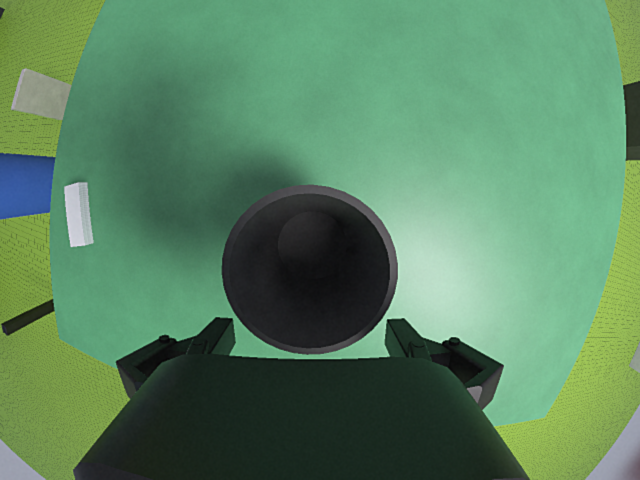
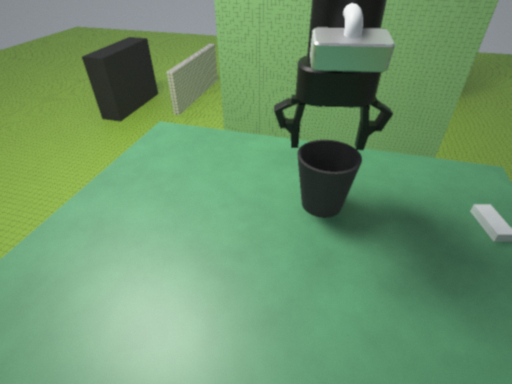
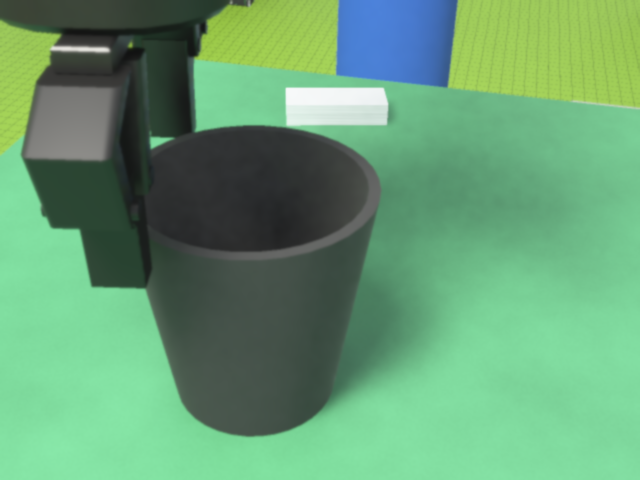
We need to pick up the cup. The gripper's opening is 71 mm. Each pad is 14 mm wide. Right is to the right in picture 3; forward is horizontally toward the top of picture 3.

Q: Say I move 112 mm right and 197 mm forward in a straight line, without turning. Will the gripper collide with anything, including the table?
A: Yes
